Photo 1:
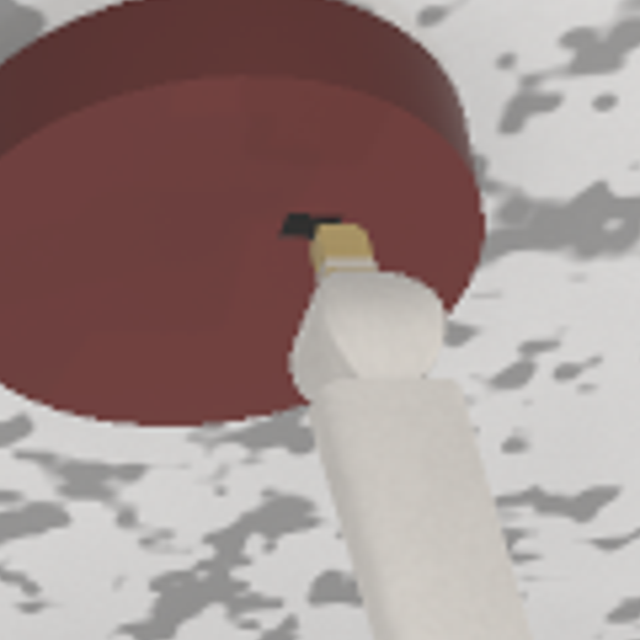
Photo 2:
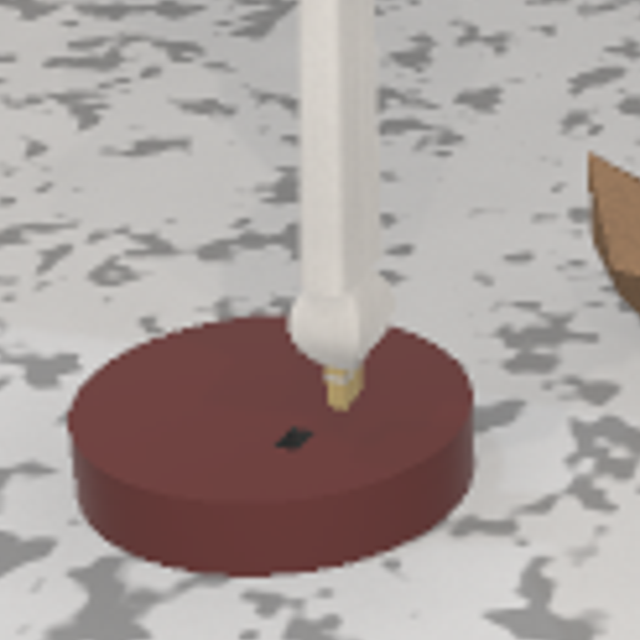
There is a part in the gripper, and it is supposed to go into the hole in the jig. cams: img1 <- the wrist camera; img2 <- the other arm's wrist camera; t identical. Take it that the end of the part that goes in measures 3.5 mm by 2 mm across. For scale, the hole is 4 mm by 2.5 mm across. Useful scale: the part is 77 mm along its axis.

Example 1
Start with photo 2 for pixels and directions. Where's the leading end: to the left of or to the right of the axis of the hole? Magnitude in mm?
5.1 mm right
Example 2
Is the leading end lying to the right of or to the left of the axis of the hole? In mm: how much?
5.1 mm right
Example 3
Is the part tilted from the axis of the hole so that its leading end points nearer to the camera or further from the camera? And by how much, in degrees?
5.7 deg further
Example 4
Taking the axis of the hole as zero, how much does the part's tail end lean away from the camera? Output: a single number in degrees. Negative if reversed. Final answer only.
-5.7
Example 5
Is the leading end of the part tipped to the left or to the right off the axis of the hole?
Left
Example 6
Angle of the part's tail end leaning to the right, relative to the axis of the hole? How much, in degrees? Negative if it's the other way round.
+1.6
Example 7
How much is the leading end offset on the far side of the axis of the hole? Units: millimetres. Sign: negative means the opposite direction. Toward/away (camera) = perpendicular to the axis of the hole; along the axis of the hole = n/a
-2.3
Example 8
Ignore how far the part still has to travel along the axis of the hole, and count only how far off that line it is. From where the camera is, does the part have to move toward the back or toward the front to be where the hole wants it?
back
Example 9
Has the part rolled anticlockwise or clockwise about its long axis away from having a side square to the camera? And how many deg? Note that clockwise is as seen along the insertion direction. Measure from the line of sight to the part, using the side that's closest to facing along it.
Hard to tell from this view: somewhere between 36.0 deg clockwise and 32.0 deg anticlockwise. I'd look again from closer, or from another side.
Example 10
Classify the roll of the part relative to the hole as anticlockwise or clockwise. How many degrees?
Can't tell exactly from this view: somewhere between 8.0 deg clockwise and 27.0 deg anticlockwise. I'd look again from closer, or from another side.
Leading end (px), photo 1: [335, 232]
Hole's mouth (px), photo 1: [310, 226]
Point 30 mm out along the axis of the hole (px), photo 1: [362, 576]
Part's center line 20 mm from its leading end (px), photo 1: [400, 457]
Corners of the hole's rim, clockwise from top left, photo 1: [288, 214], [341, 217], [331, 239], [279, 236]
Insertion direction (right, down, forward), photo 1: [-0.04, -0.88, 0.48]
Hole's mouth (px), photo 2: [294, 438]
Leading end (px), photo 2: [344, 401]
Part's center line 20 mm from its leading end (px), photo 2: [340, 227]
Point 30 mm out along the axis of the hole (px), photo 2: [276, 166]
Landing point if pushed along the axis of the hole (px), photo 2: [346, 446]
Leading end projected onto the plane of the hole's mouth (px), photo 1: [326, 175]
